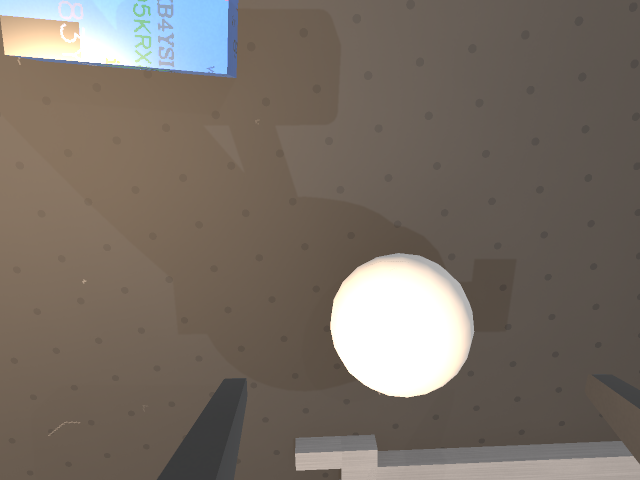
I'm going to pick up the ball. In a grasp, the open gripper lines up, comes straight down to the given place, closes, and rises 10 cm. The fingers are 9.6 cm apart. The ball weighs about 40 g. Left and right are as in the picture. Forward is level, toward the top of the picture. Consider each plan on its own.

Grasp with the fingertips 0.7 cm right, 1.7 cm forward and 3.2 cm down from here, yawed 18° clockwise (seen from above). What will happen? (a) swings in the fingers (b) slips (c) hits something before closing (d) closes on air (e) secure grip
b

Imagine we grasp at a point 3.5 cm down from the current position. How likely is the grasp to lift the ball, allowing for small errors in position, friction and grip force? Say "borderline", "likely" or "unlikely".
likely
